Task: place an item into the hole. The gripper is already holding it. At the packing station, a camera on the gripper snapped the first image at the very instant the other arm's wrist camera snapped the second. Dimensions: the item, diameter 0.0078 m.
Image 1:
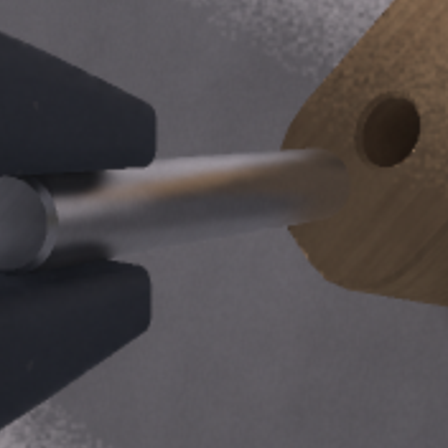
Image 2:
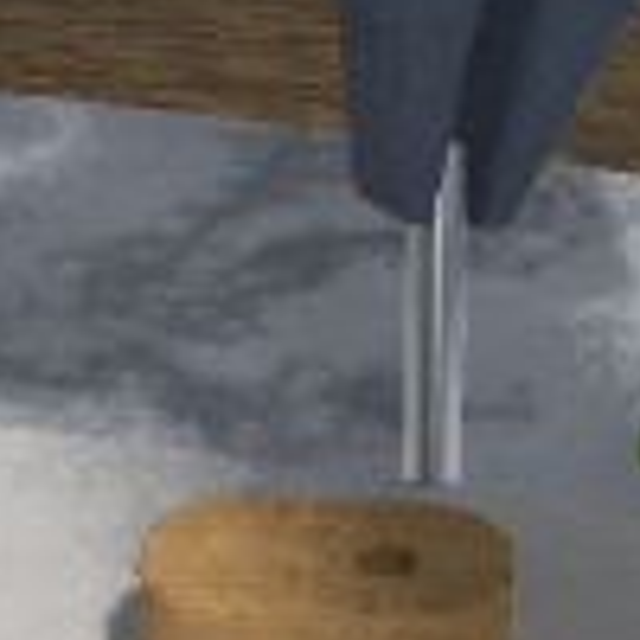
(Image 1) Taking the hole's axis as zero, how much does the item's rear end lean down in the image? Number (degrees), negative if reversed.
10

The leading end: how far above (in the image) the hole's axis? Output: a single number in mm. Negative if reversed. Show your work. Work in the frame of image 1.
Leading end at (318, 183), hole at (387, 130)
Gap along the axis ≈ 9.2 mm
Pushed straight in, it lands at (375, 199)
Its miss has a component of 68.9 px down in the image
Scale that way ≈ 8.74 px/mm
Offset = 68.9 / 8.74 = 7.9 mm
Final answer: -7.9

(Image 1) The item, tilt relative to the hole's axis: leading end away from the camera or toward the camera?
Away
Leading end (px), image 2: (431, 482)
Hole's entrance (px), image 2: (384, 557)
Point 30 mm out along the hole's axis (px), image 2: (390, 364)
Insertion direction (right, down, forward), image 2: [0.02, 0.76, 0.65]
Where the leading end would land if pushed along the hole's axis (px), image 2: (429, 538)
